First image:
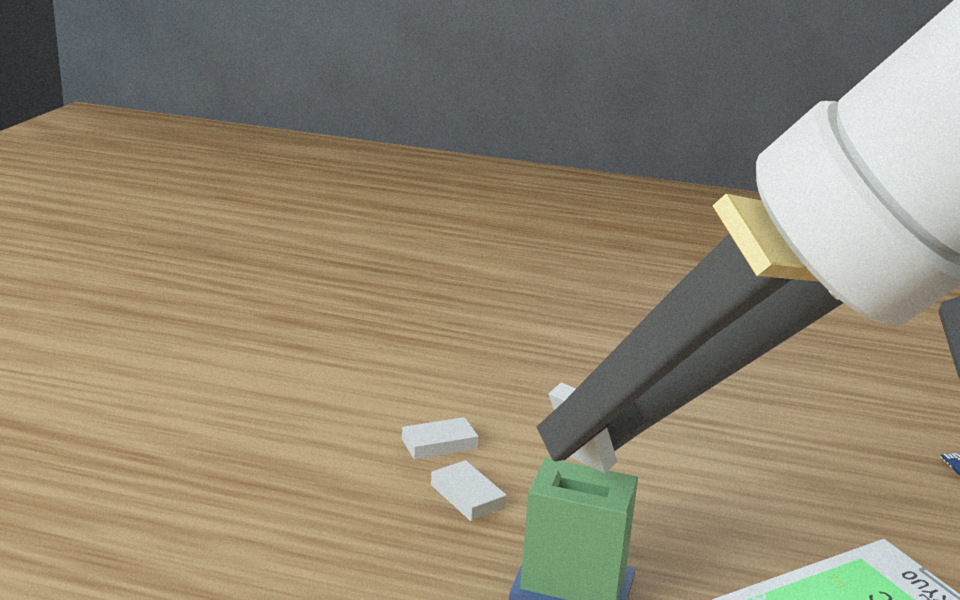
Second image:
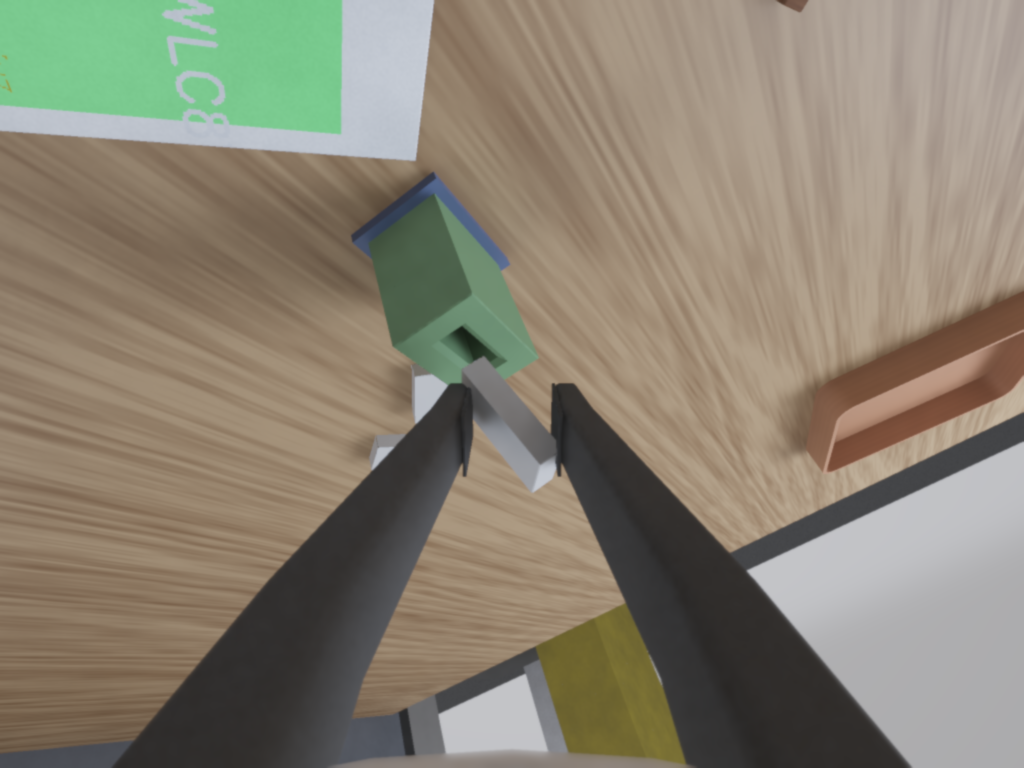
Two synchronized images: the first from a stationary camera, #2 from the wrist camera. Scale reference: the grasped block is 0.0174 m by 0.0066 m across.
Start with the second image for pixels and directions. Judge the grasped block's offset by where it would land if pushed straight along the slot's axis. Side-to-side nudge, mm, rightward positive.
2 mm
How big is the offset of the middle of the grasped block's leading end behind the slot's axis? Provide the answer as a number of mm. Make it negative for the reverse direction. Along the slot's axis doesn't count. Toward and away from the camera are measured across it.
-2
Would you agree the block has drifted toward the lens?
Yes
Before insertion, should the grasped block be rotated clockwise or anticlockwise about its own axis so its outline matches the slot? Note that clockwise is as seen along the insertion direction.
anticlockwise
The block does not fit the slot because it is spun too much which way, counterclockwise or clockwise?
clockwise
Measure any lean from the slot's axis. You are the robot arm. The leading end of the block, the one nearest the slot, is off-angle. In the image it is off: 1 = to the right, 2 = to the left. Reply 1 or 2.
2
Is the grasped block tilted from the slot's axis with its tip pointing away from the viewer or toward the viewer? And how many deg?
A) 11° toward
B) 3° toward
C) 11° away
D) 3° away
A
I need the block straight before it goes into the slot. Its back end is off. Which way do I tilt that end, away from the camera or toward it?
Toward the camera.
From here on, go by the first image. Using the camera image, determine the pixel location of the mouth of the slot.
[584, 483]
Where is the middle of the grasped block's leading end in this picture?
[593, 459]
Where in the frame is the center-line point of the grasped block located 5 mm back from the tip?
[590, 449]
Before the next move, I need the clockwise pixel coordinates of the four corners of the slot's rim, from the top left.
[561, 473], [610, 483], [607, 494], [557, 484]
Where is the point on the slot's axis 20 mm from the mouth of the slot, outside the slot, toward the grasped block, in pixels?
[589, 435]
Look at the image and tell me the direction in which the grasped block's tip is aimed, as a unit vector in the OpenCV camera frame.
[0.29, 0.80, 0.52]
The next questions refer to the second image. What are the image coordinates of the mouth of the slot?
[471, 353]
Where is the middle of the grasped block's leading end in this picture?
[471, 381]
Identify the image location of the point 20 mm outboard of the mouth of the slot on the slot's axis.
[491, 413]
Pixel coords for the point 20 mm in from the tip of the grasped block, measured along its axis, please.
[520, 439]
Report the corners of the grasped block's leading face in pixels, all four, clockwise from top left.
[460, 368], [483, 355], [481, 392], [461, 404]
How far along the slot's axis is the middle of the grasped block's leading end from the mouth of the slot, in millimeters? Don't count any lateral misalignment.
10 mm
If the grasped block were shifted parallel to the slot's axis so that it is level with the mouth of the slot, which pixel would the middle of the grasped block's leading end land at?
[462, 352]
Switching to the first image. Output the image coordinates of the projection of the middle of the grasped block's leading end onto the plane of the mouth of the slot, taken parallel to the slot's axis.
[591, 483]
